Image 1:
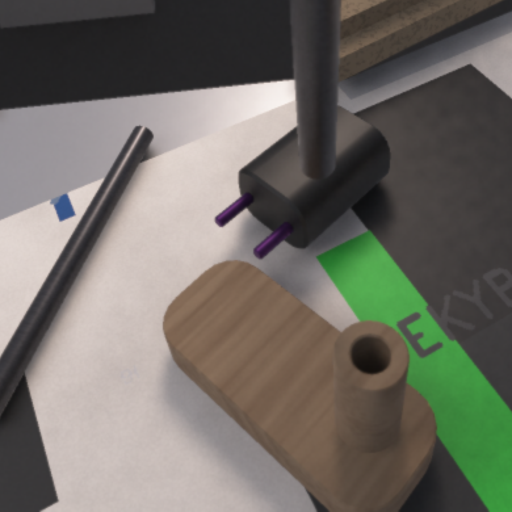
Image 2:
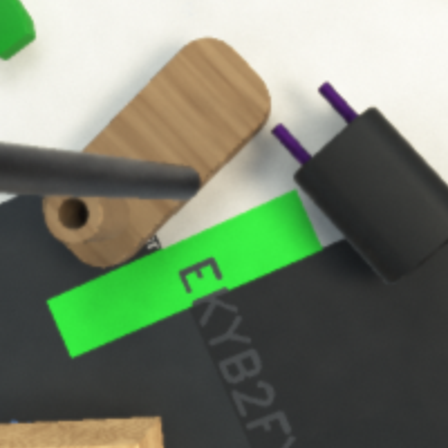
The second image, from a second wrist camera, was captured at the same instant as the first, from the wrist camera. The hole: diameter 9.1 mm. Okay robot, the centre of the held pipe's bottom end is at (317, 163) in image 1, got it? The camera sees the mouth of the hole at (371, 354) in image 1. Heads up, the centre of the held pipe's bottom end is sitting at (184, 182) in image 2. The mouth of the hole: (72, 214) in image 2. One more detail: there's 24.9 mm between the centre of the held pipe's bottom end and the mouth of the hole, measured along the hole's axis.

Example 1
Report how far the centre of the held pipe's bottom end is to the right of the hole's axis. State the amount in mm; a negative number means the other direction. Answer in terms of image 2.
36.7
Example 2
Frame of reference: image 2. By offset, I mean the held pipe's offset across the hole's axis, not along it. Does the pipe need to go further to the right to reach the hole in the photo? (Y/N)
N
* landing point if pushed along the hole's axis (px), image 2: (199, 185)
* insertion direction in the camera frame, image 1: [0.06, 0.72, 0.70]
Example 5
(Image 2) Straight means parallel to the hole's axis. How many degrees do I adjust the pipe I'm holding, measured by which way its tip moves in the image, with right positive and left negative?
-13.6°
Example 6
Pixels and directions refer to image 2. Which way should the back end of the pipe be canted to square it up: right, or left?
It should be canted right.
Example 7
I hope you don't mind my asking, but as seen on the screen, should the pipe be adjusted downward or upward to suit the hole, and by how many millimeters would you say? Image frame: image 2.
Downward, 7.9 mm
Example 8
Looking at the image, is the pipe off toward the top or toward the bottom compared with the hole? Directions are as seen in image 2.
It's off toward the top of the image.
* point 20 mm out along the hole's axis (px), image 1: (373, 308)
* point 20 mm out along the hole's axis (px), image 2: (50, 214)
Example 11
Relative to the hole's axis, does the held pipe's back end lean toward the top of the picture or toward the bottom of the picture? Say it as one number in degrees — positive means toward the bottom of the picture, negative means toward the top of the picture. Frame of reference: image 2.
-0.1
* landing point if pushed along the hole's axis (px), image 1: (320, 226)
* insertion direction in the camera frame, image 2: [0.20, -0.06, 0.98]
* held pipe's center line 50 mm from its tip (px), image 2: (84, 174)
